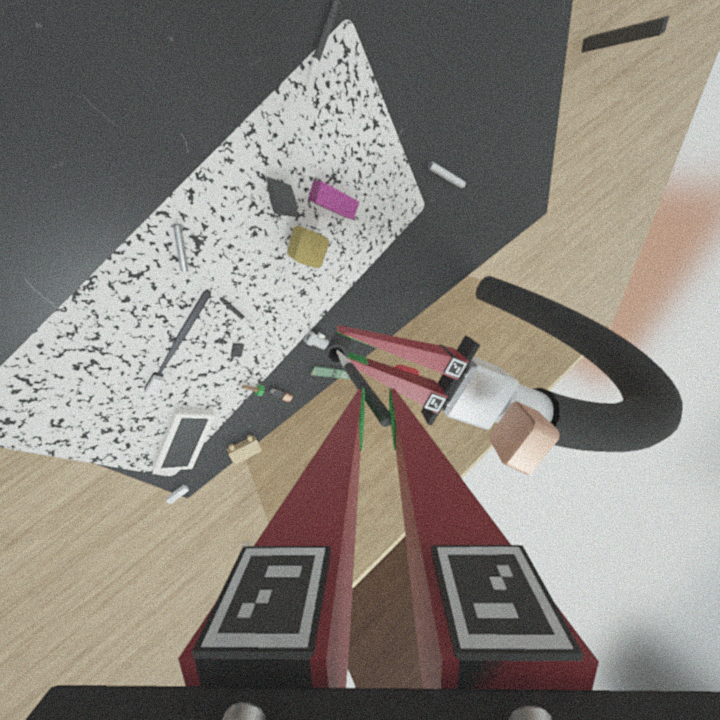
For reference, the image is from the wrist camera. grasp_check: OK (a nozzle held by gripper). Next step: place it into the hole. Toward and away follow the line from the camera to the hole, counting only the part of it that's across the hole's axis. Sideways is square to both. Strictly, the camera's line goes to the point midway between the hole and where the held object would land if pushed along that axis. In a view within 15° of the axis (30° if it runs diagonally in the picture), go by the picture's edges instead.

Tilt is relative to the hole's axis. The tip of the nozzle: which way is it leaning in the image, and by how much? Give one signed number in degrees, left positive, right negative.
23°
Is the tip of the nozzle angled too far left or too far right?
Too far left
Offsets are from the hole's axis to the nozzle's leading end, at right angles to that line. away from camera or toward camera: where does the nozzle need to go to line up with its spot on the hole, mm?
away from camera, 6.6 mm
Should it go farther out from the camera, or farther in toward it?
Farther out from the camera, 6.6 mm.
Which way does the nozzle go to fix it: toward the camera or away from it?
Away from the camera, 6.6 mm.
